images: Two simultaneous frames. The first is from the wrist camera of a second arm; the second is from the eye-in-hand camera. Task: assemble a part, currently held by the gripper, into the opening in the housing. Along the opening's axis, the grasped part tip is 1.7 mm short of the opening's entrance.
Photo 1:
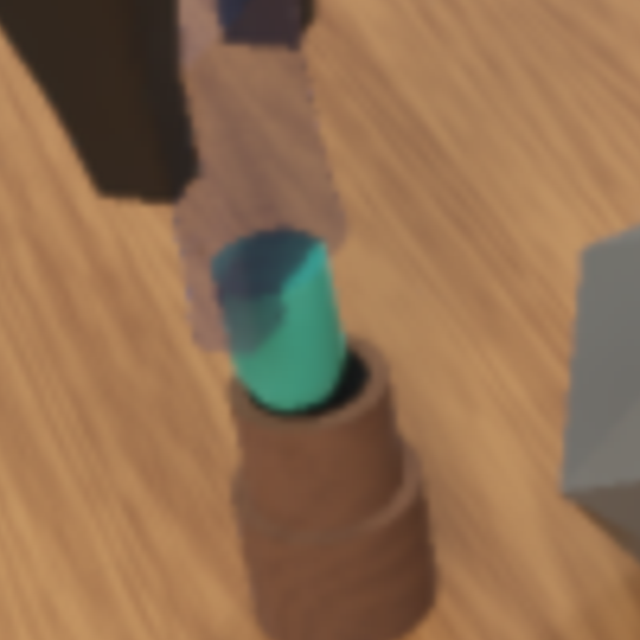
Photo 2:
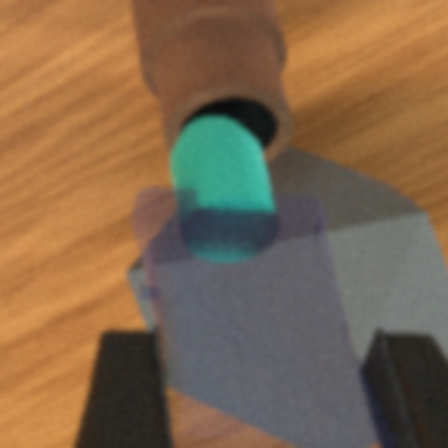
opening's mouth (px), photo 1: [308, 380]
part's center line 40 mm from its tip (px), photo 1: [224, 71]
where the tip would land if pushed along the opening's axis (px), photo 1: [298, 395]
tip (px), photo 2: [211, 139]
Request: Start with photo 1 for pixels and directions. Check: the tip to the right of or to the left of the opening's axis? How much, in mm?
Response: left, 1.4 mm
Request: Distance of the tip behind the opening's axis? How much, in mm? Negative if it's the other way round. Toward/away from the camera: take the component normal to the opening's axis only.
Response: -2.4
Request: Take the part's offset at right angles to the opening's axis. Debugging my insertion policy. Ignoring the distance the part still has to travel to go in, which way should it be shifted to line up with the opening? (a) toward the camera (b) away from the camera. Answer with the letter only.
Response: b
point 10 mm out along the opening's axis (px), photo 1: [295, 308]
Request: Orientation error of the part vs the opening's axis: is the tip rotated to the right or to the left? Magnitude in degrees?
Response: right, 2.1°
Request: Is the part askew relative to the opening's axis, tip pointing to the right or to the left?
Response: right
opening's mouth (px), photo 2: [228, 131]
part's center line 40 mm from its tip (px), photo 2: [265, 396]
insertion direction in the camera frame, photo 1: [0.11, 0.79, 0.60]
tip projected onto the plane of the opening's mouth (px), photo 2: [209, 130]
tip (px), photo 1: [296, 383]
